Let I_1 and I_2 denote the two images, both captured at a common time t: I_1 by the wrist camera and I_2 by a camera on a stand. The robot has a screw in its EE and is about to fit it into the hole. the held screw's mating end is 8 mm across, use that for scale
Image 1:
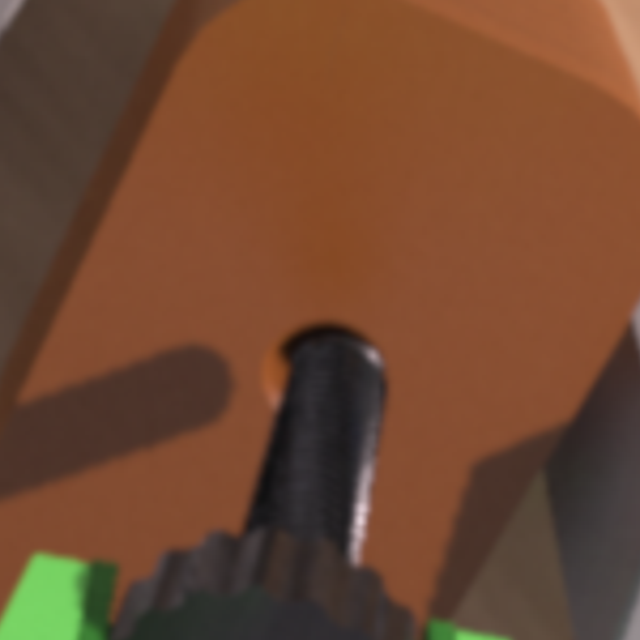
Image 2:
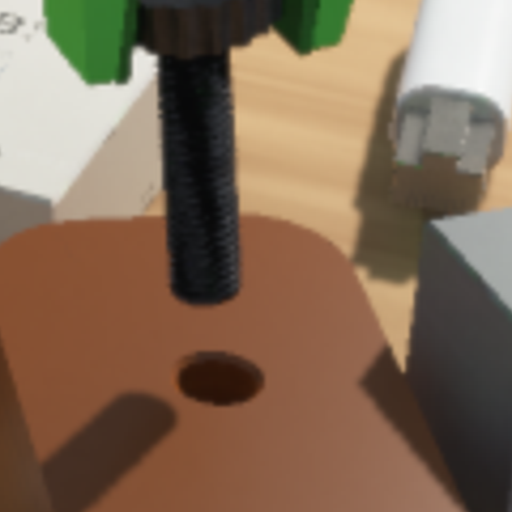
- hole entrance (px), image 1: [323, 374]
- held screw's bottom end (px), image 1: [338, 380]
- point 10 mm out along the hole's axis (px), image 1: [323, 444]
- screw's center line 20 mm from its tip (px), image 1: [302, 527]
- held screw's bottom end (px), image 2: [205, 287]
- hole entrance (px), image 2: [217, 377]
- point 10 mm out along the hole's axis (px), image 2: [225, 299]
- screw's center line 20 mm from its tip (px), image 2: [197, 130]
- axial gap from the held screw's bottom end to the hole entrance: 8 mm
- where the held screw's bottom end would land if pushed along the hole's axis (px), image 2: [198, 353]
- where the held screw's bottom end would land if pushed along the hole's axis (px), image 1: [337, 324]

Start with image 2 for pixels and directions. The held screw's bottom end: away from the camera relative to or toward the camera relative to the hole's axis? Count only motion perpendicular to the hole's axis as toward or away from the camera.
away

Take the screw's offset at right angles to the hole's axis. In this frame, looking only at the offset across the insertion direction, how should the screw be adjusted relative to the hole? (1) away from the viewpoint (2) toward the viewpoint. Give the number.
2

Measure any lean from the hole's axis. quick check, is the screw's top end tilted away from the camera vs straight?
no

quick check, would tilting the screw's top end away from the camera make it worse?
no

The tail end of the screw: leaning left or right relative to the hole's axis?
left

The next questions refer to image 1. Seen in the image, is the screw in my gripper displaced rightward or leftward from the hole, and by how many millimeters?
Rightward, 1 mm

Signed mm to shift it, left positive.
1 mm

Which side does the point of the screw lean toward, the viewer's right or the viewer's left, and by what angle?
The viewer's right, 7°

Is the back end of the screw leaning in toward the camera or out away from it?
toward
